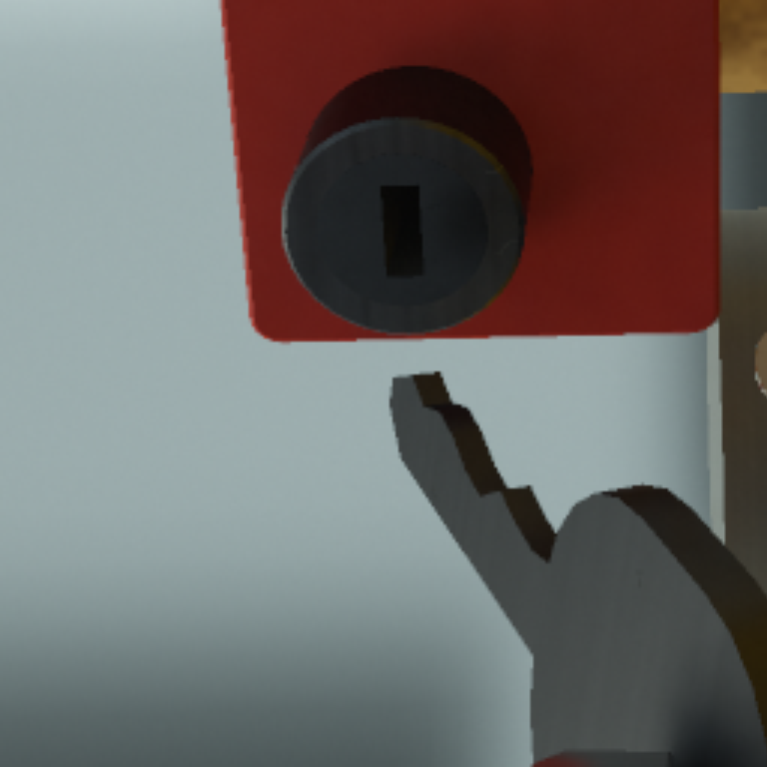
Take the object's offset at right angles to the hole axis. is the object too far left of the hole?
no
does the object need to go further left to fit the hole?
yes
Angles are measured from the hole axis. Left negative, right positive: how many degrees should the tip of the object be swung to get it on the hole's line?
27.5°
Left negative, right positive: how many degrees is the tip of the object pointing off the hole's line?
-27.5°
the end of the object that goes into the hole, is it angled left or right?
left
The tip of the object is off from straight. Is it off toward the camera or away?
away
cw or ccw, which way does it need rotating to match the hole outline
ccw
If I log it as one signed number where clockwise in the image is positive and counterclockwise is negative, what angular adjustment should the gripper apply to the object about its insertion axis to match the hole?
-10.9°
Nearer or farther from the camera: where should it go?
nearer
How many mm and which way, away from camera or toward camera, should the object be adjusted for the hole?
5.2 mm toward the camera.
